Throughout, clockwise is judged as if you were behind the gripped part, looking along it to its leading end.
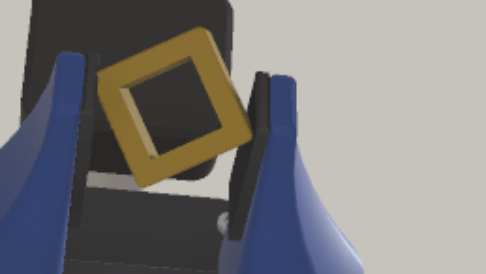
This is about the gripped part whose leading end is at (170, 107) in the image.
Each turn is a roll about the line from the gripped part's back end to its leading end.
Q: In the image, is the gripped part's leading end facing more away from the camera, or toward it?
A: Toward

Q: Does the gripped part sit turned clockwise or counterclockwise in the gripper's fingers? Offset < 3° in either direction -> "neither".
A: Clockwise
